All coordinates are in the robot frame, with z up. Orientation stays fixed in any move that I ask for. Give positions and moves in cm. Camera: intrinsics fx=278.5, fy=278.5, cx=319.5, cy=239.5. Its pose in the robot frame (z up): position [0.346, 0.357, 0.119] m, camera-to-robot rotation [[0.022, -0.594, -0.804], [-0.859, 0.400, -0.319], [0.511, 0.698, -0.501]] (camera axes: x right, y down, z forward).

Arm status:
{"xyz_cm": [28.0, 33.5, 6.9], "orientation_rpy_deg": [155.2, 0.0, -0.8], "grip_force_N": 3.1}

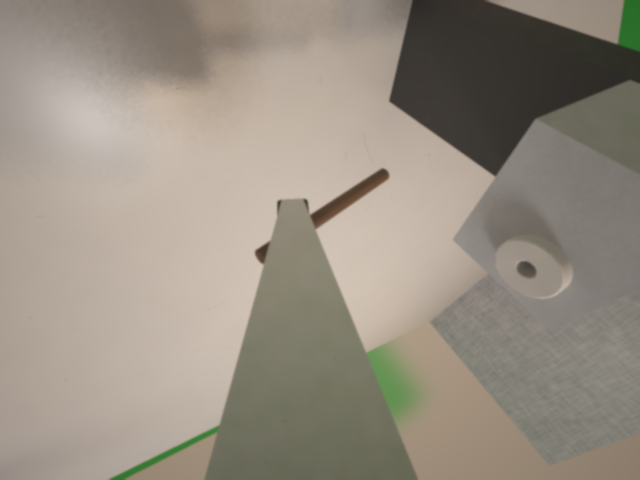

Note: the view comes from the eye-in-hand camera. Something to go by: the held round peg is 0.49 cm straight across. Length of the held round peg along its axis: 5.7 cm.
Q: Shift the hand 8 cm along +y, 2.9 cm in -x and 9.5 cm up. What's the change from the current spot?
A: [-2.9, 8.0, 9.5]

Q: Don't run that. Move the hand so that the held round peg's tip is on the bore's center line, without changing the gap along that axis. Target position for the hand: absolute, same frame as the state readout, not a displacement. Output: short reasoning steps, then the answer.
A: Now at [28.0, 33.5, 6.9]
Move by [0.2, 0.0, 5.3]
x: 28.0 + 0.2 = 28.2
y: 33.5 + 0.0 = 33.5
z: 6.9 + 5.3 = 12.2
Answer: [28.2, 33.5, 12.2]

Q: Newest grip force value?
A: 3.1 N
